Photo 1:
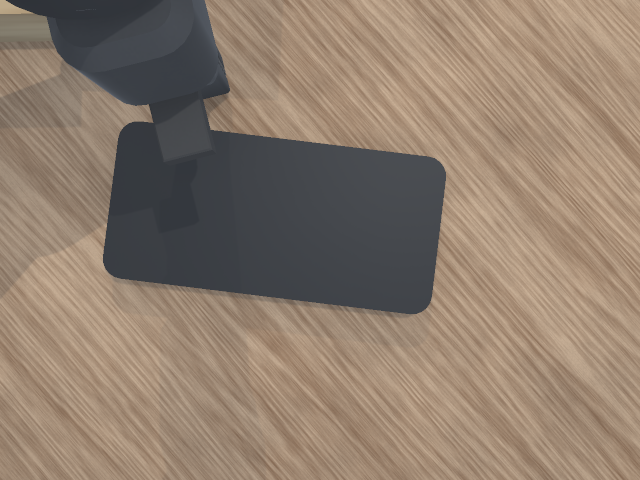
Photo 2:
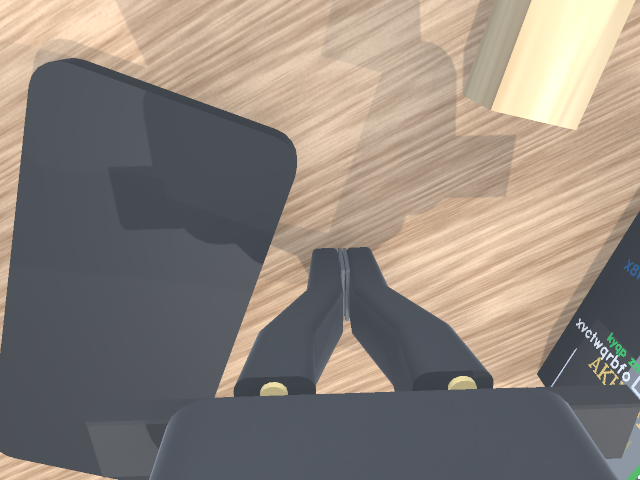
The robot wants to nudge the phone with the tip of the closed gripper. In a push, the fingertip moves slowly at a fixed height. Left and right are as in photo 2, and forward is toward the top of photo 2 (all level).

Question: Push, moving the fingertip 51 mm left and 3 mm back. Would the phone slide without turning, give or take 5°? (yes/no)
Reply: no
